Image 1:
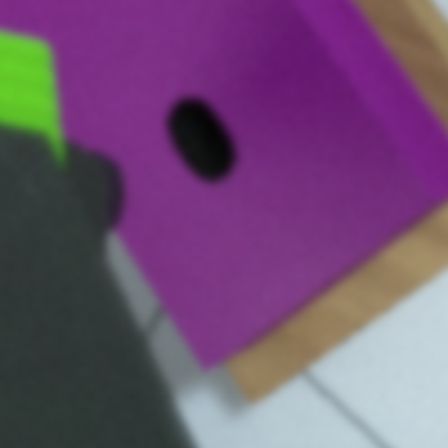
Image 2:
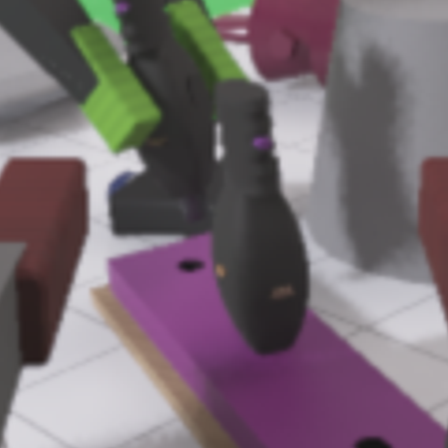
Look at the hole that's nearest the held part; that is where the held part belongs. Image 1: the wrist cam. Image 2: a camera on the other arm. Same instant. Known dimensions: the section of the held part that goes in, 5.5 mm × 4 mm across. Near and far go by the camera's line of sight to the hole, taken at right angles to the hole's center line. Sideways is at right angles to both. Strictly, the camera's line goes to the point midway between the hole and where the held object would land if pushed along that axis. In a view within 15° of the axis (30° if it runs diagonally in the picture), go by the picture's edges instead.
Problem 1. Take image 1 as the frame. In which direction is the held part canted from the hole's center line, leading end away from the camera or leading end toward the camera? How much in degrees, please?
away, 8 deg
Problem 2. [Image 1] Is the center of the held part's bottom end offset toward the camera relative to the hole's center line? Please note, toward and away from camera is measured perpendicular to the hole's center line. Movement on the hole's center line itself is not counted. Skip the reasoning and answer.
no
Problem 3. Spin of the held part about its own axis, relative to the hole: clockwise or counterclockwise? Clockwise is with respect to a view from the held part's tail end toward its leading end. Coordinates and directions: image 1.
clockwise
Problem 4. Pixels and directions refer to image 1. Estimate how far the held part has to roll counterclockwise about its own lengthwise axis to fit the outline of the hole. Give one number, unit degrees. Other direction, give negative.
40
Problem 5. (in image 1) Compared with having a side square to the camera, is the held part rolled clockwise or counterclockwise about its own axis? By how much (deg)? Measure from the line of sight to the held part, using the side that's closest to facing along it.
clockwise, 32 deg
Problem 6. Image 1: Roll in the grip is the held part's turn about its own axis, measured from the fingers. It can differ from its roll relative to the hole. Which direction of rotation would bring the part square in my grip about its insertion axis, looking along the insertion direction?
Clockwise
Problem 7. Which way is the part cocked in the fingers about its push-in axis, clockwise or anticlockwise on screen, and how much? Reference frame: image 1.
anticlockwise, 23°
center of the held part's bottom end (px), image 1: (101,188)
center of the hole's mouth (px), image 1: (201,139)
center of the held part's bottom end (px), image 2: (198,216)
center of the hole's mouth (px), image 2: (190,265)
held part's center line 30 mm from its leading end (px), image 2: (151,49)
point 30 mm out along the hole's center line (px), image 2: (169,99)
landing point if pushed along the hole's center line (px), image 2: (204,261)
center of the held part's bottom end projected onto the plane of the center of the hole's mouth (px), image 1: (176,158)
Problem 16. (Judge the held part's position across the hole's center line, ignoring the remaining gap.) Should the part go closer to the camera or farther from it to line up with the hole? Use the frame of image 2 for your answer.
Closer
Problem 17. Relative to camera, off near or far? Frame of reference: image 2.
Far
